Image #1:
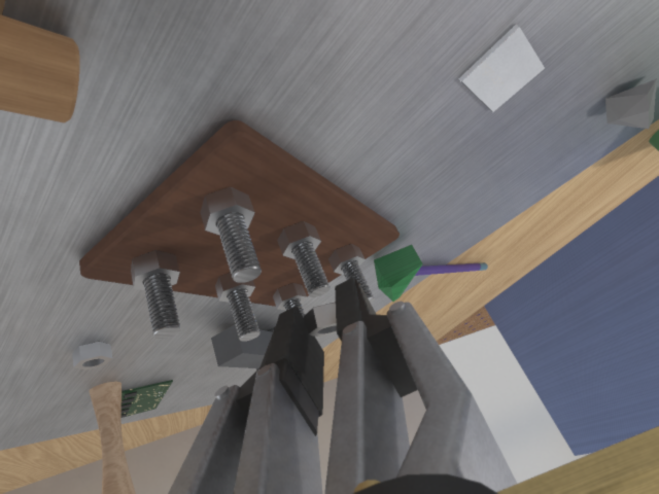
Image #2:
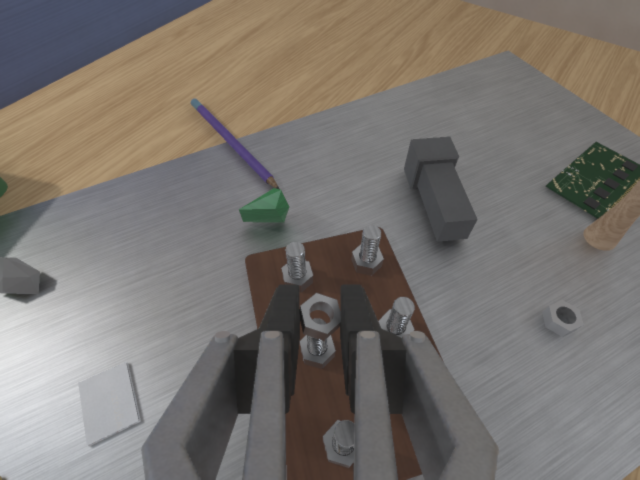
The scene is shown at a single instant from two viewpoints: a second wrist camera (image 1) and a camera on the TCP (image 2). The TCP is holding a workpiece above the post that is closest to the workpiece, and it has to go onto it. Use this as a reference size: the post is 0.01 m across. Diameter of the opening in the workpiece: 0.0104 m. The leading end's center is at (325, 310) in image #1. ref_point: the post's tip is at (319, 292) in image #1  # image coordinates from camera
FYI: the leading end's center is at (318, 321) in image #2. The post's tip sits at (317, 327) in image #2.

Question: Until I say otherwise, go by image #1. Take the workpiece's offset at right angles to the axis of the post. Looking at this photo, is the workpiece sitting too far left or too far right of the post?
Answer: It's sitting too far left.
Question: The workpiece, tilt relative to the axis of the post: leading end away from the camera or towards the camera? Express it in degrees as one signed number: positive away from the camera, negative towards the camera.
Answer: -2
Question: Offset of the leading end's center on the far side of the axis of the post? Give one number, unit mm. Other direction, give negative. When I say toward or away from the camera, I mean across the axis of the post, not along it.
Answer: -0.1
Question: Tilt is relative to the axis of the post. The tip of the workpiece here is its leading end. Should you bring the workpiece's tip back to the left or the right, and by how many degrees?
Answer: The left, 8°
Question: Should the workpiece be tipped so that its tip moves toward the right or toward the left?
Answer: Its tip should move toward the left.
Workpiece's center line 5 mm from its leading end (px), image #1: (327, 321)
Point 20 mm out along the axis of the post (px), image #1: (337, 335)
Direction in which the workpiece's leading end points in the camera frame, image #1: [-0.23, -0.88, 0.42]
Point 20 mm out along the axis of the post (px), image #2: (316, 308)
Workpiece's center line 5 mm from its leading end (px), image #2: (320, 316)
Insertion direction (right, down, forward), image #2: [0.00, 0.58, 0.81]
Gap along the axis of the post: 8.3 mm
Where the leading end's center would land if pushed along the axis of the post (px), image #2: (318, 328)
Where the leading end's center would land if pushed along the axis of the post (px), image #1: (318, 292)
